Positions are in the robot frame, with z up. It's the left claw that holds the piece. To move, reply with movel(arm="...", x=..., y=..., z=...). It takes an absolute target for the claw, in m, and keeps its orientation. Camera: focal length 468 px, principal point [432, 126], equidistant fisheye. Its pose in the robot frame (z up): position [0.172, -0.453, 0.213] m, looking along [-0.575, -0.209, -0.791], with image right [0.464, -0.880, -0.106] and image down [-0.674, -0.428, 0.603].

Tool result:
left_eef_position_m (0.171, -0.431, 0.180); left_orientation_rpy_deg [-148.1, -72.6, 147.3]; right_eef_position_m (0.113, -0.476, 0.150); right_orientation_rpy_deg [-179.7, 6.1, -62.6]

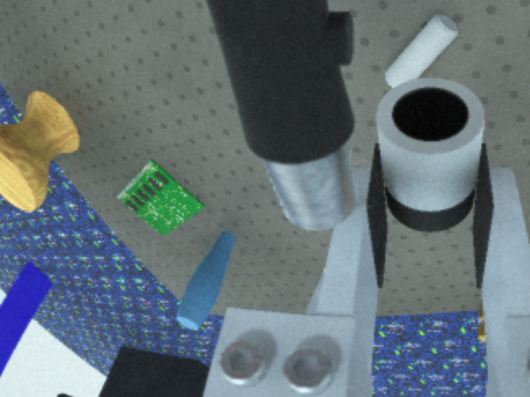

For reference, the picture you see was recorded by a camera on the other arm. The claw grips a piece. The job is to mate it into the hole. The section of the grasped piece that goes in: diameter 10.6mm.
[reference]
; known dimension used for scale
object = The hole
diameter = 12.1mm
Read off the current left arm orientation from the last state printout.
[-148.1, -72.6, 147.3]
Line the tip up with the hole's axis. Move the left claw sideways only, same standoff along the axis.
movel(arm="left", x=0.180, y=-0.441, z=0.160)
